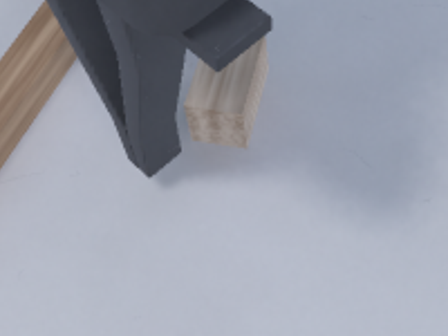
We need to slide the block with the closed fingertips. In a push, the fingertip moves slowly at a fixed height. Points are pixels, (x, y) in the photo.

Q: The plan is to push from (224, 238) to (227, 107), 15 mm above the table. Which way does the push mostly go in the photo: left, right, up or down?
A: up

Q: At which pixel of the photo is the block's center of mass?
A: (228, 86)

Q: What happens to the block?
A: It slides along with almost no turn.
